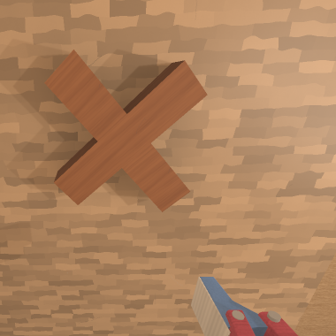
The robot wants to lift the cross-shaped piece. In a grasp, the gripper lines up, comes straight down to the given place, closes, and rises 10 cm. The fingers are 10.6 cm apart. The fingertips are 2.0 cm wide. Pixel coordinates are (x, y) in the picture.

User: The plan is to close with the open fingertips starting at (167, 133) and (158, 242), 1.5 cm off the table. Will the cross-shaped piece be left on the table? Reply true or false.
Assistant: true
